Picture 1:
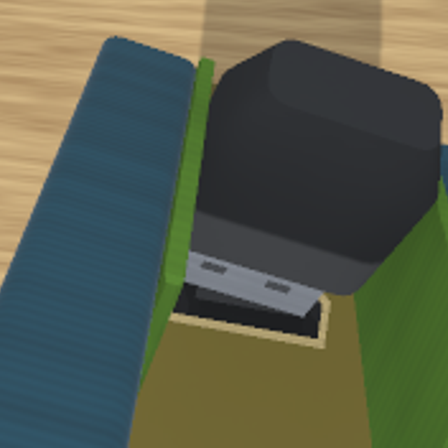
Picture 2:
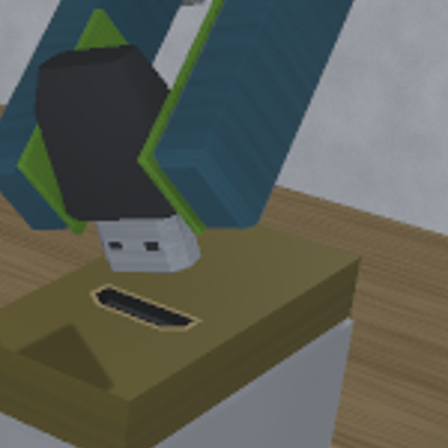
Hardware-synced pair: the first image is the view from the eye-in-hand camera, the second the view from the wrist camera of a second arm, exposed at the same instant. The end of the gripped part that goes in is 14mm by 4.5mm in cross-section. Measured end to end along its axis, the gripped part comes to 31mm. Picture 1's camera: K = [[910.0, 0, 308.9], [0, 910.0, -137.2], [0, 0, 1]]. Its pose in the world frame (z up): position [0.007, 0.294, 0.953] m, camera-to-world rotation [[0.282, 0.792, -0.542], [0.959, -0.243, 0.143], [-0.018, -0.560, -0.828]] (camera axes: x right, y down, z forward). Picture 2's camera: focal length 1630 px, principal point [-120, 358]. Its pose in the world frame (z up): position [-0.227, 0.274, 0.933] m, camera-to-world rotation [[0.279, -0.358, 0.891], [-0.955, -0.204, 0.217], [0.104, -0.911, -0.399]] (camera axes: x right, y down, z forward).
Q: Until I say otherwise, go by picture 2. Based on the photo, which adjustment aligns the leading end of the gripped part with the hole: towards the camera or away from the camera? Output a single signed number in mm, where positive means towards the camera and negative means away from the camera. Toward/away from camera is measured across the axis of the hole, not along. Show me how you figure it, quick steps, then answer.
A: Picture 2: tip at [150, 265], hole at [140, 309]
Picture 1: tip at [236, 273], hole at [249, 298]
Let g be the gap along the axis, d the offset away from picture 2's camera, and s the offset to the right in picture 2
s ≈ 0.7 mm
In picture 2 it looks 6.2 mm out along the axis: 0.9 g + 0.44 d = 6.2
In picture 1 it looks 2.3 mm out along the axis: 0.27 g - 0.95 d - 0.16 s = 2.3
Solving: g = 7.1 mm, d = -0.5 mm
Final answer: -0.5

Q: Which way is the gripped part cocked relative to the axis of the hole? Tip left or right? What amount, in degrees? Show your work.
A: Tip at [150, 265]
30 mm back along its center line: [88, 63]
If it were straight, that would be at [175, 55]
The difference has a component of 85.2 px left
At about 7.77 px/mm, that's 85.2 / 7.77 = 11.0 mm
Its tail end leans asin(11.0 / 30) = 22° that way, so its tip points right
Final answer: 22 deg right

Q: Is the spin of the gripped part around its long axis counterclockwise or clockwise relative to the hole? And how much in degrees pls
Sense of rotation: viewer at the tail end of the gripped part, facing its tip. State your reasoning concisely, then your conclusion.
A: Across its tip, its midline runs from [110, 264] to [193, 266]
Matched to the hole, that would run from [110, 264] to [192, 266]
So it's rolled about 0°
Final answer: 0 deg

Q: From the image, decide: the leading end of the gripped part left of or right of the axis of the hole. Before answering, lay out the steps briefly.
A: Tip at [150, 265], hole at [140, 309]
Gap along the axis ≈ 7.2 mm
Pushed straight in, it lands at [145, 311]
Its miss has a component of 5.3 px right
Scale that way ≈ 7.23 px/mm
Offset = 5.3 / 7.23 = 0.7 mm
Final answer: Right
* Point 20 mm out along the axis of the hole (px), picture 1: [238, 229]
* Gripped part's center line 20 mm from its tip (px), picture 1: [307, 167]
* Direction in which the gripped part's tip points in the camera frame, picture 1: [-0.34, 0.71, 0.62]
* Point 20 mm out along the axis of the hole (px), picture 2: [155, 176]
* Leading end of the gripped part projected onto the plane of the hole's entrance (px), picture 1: [241, 295]
